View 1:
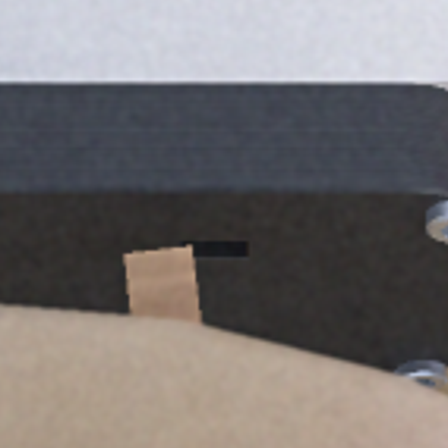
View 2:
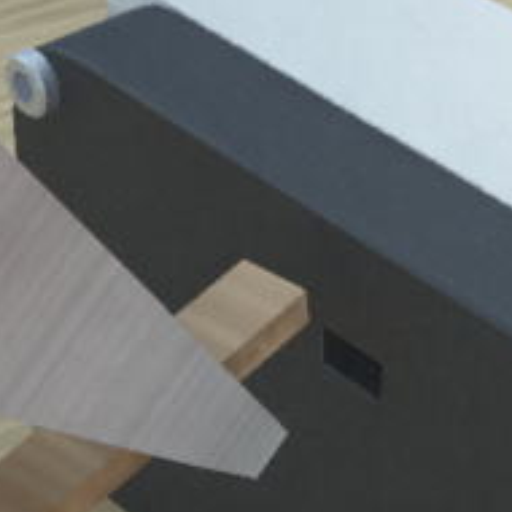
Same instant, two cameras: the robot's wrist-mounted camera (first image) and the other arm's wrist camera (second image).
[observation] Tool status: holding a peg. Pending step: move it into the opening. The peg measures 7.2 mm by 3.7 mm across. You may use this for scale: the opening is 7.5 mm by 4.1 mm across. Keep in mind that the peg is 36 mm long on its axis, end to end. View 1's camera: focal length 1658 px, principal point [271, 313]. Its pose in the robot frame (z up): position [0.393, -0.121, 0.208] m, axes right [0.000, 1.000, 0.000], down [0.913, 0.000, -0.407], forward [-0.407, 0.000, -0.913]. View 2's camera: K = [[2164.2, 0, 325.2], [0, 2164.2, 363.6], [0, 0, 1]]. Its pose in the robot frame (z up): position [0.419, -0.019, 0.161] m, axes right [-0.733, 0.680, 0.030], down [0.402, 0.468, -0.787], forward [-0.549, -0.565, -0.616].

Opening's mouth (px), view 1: [214, 249]
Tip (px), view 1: [159, 255]
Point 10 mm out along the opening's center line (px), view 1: [212, 331]
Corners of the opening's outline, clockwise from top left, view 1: [179, 241], [247, 241], [248, 257], [181, 257]
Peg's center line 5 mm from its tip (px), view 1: [164, 299]
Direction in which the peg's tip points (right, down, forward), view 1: [-0.13, -0.95, 0.27]
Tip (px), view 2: [276, 290]
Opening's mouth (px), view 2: [350, 363]
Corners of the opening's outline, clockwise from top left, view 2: [322, 326], [380, 365], [378, 401], [321, 361]
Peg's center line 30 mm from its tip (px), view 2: [35, 494]
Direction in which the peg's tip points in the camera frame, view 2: [0.64, -0.57, 0.52]
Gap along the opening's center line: 4 mm
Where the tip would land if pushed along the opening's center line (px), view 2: [310, 272]
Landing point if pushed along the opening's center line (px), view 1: [160, 221]
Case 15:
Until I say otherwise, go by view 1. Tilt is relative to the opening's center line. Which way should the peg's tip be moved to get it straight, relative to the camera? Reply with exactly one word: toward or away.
away
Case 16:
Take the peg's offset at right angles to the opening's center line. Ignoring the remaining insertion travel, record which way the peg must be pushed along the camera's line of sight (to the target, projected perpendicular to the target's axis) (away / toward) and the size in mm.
Away, 7 mm
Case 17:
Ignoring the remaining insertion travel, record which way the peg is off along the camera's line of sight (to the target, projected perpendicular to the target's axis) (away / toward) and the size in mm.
Toward, 7 mm
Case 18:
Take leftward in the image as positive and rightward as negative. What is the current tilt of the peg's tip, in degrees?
8°
